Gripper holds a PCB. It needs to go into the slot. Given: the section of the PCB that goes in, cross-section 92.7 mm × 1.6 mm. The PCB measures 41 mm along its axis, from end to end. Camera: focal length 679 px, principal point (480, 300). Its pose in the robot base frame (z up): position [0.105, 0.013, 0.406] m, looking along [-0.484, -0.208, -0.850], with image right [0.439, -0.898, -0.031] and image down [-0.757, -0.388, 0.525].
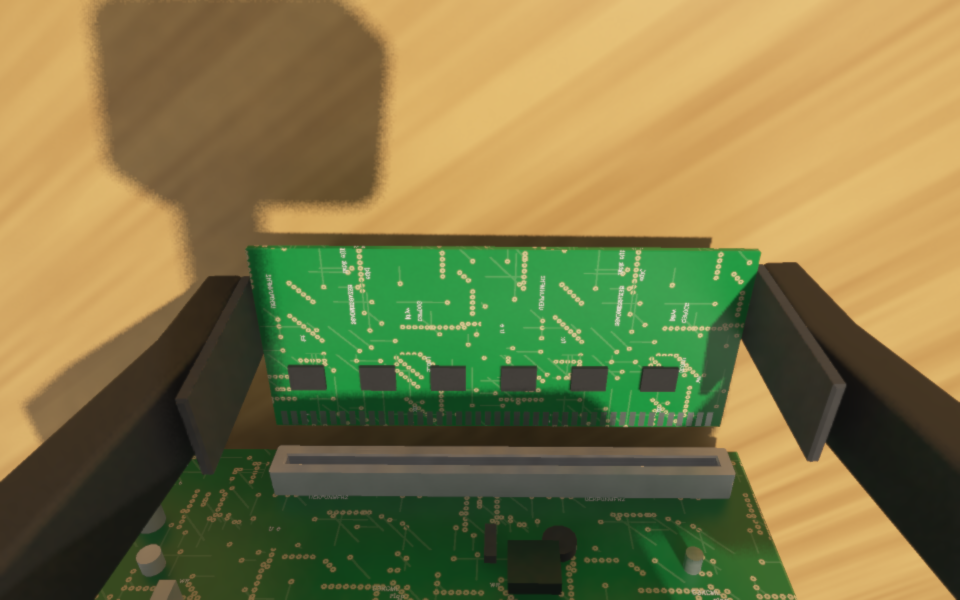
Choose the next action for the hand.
Turn the PCB 2.1° clockwise, as seen from its rear end. Then guide it straight in.
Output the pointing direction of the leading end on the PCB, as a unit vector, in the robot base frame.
[-0.90, -0.43, 0.03]
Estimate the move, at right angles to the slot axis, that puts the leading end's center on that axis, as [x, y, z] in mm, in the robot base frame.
[0.0, 0.0, 0.4]
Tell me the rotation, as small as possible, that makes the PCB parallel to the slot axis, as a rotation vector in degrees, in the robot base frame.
[1, -2, 2]
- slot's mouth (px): (499, 459)
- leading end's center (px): (498, 424)
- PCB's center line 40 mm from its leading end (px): (503, 252)
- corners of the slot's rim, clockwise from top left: (294, 454), (709, 456), (712, 465), (291, 462)
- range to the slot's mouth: 15.1 cm
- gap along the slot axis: 9.9 mm
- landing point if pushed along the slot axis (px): (499, 458)
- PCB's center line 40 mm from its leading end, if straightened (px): (497, 255)
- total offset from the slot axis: 0.4 mm
